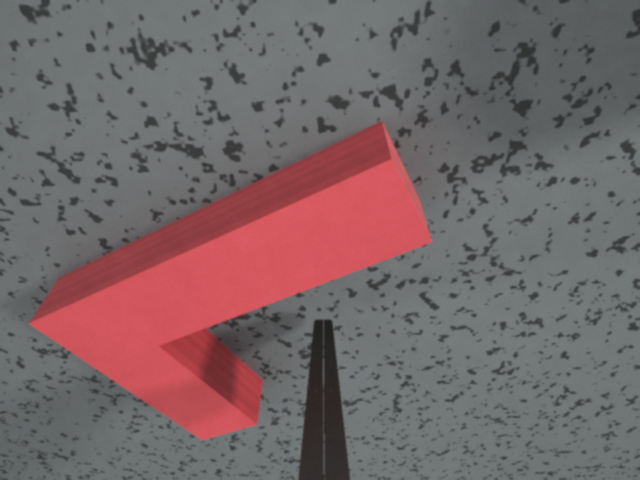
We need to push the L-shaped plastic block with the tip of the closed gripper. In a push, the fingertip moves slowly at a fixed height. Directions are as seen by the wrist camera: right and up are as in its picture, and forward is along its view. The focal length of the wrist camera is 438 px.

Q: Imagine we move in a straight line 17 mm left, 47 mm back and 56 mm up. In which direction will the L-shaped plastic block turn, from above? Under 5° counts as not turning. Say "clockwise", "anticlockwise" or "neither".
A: anticlockwise

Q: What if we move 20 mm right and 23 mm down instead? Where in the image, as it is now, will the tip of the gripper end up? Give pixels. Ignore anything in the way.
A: (386, 397)
